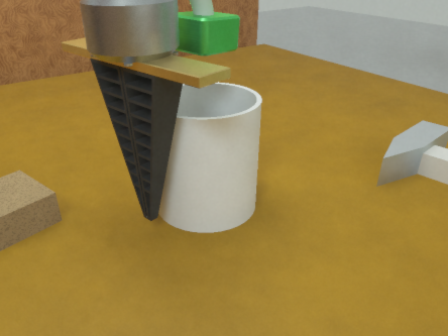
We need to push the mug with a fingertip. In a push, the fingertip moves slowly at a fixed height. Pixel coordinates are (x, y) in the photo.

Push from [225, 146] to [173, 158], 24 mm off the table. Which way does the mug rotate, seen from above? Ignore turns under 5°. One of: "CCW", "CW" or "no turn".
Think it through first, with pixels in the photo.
In the photo, it goes mostly left.
The center of mass is at [202, 159]. Projected to the push's height, it's at [202, 175].
The push's line passes above the center of mass.
Pushing left, above the center of mass, turns it counterclockwise.
Answer: CCW
